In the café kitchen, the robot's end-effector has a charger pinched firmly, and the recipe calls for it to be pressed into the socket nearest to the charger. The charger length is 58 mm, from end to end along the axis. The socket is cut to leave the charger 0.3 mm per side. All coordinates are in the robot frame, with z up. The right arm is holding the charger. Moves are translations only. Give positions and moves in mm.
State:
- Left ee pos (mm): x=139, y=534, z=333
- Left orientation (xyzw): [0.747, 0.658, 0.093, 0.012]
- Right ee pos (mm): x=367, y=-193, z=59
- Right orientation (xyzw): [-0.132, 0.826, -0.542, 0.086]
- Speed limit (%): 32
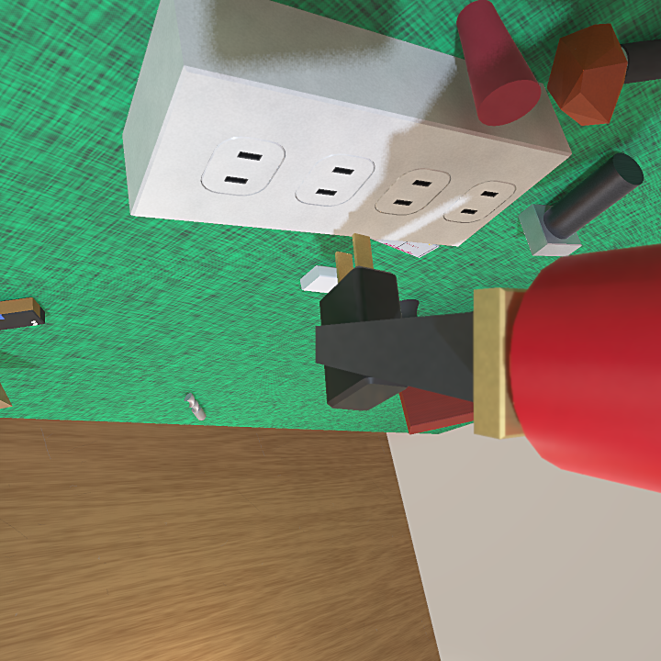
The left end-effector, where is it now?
x=139, y=534, z=333
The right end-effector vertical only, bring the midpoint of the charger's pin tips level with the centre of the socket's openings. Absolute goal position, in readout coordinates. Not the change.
x=367, y=-193, z=39
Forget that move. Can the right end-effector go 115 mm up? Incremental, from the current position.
x=0, y=0, z=115
